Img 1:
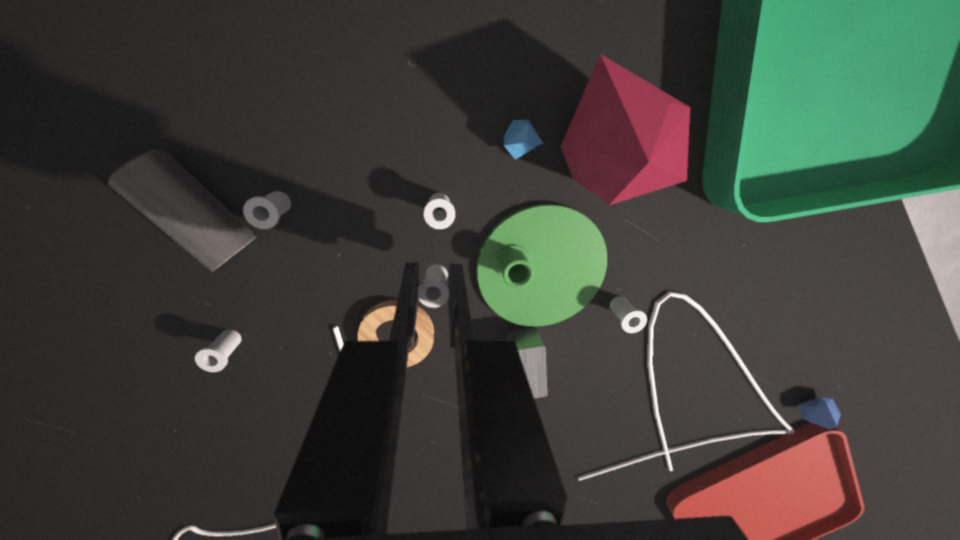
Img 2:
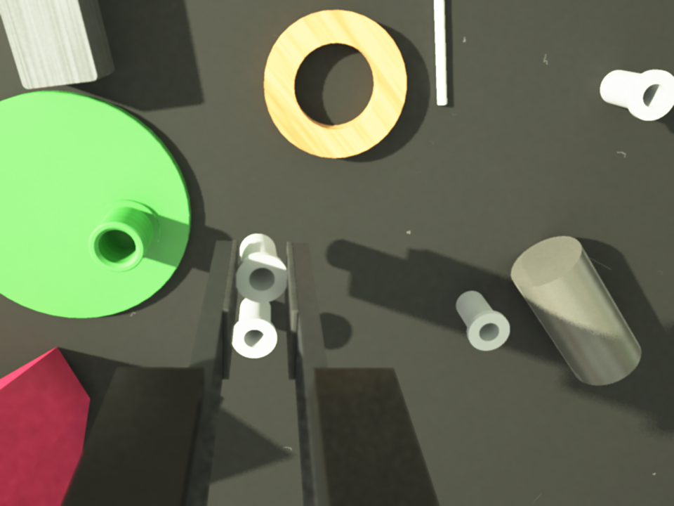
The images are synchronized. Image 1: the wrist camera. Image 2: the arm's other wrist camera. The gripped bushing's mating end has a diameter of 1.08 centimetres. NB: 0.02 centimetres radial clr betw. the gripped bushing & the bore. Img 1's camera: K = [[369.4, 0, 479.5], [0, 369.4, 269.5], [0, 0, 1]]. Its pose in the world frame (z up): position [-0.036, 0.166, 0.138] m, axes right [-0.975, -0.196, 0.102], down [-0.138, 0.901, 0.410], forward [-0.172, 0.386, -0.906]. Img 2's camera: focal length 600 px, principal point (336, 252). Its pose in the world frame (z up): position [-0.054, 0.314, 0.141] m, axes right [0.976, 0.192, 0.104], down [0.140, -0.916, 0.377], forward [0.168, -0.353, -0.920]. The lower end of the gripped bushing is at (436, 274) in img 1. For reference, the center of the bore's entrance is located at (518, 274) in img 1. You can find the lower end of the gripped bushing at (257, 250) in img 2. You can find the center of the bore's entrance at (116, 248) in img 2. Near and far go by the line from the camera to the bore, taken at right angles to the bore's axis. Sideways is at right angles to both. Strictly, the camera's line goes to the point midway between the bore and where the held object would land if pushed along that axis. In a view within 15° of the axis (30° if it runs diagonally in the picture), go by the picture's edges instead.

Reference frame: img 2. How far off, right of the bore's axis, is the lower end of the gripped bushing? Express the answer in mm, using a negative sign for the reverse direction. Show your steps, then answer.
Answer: Leading end at (257, 250), bore at (116, 248)
Gap along the axis ≈ 0.5 mm
Pushed straight in, it lands at (258, 249)
Its miss has a component of 134.7 px right
Scale that way ≈ 3.36 px/mm
Offset = 134.7 / 3.36 = 40.1 mm
Final answer: 40.1
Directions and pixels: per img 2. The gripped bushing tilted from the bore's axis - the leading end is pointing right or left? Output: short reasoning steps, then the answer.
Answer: Leading end at (257, 250)
20 mm back along its center line: (261, 277)
If it were straight, that would be at (256, 276)
The difference has a component of 4.9 px right
At about 3.58 px/mm, that's 4.9 / 3.58 = 1.4 mm
Its tail end leans asin(1.4 / 20) = 4° that way, so its leading end points left
Final answer: left
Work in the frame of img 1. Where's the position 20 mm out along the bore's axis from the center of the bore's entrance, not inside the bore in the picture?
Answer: (526, 292)
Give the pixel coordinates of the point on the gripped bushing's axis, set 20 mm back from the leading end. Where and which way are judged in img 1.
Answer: (433, 292)
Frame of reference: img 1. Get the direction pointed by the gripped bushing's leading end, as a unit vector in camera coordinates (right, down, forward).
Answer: [-0.03, -0.40, 0.92]
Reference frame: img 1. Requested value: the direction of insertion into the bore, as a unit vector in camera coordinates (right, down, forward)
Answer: [-0.10, -0.41, 0.91]
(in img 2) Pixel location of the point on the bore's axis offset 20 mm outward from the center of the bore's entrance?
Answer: (99, 275)
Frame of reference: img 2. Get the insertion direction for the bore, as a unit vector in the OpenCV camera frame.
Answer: [-0.10, -0.38, 0.92]
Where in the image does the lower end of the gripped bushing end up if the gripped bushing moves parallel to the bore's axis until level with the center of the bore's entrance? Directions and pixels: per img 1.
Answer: (436, 273)
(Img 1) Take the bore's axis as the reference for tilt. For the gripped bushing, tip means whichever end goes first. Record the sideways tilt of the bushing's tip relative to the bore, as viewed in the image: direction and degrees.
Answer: Right, 4°
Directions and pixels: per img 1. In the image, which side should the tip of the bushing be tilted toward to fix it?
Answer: Left
